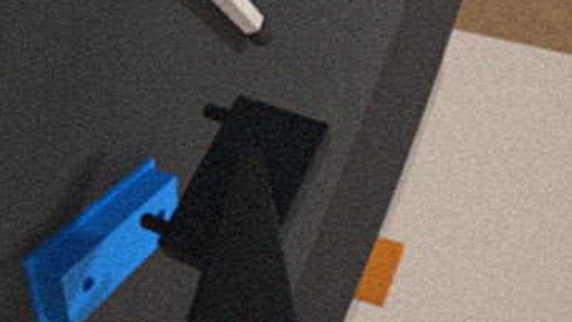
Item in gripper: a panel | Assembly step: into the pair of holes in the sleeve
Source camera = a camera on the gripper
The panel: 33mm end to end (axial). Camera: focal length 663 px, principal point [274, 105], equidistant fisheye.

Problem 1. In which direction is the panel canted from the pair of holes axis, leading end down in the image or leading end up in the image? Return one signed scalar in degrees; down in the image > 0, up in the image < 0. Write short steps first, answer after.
Leading end at [174, 162]
30 mm back along its center line: [285, 204]
If it were straight, that would be at [286, 195]
The difference has a component of 8.2 px down in the image
At about 4.32 px/mm, that's 8.2 / 4.32 = 1.9 mm
Its rear end leans asin(1.9 / 30) = 4° that way, so its leading end points up in the image
So: -4

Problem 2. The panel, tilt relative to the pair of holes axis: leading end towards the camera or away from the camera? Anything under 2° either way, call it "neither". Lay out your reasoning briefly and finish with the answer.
If it were straight, the panel would be seen about 63° from end-on
It's seen about 66° from end-on
Its rear end leans 66 - 63 = 3° away from the camera, so its leading end points towards the camera
So: towards

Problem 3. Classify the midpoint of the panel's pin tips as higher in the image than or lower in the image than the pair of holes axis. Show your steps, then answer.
Leading end at [174, 162], pair of holes at [126, 249]
Gap along the axis ≈ 9.0 mm
Pushed straight in, it lands at [144, 153]
Its miss has a component of 96.7 px up in the image
Scale that way ≈ 3.9 px/mm
Offset = 96.7 / 3.9 = 24.8 mm
So: higher

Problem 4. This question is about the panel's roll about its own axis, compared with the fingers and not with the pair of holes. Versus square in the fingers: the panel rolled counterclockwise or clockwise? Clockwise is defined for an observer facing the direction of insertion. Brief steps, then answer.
Across its leading end, its midline runs from [138, 225] to [208, 103]
Square in the fingers, that would run from [132, 198] to [210, 131]
So it's rolled about 32° counterclockwise
So: counterclockwise

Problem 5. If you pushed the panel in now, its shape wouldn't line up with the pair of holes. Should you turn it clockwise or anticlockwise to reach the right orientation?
Turn it clockwise.

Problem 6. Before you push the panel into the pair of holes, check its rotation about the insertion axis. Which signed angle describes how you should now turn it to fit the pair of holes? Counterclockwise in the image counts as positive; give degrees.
-32°
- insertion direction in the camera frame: [-0.91, -0.22, 0.35]
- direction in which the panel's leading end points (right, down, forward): [-0.91, -0.30, 0.30]
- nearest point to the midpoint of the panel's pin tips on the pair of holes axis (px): [155, 260]
